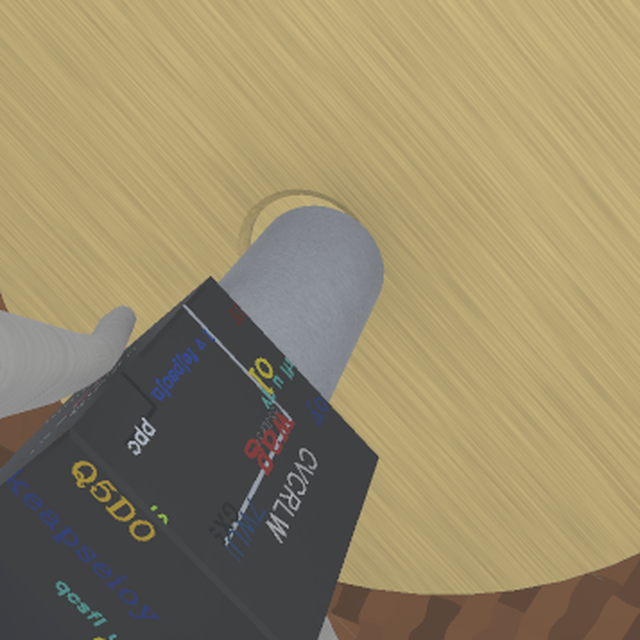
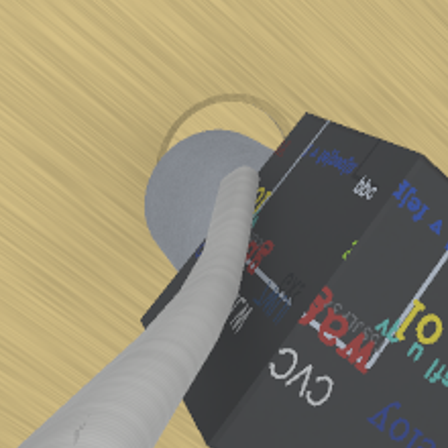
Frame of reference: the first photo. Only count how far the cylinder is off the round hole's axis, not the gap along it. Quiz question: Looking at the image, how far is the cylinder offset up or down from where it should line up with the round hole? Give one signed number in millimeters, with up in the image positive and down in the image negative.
+3 mm
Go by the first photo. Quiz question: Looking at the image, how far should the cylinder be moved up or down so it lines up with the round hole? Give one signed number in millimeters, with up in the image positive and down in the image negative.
-3 mm
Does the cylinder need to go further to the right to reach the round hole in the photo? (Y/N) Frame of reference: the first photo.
N
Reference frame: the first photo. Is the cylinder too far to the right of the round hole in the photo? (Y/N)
Y
